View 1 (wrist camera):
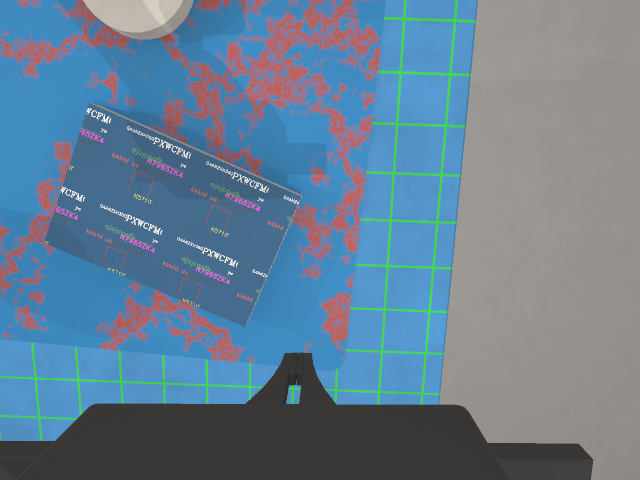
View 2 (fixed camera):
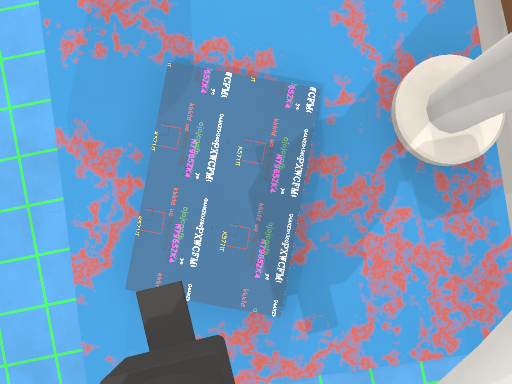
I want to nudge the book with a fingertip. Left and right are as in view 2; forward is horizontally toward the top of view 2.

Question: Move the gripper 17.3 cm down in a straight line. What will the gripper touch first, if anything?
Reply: Nothing
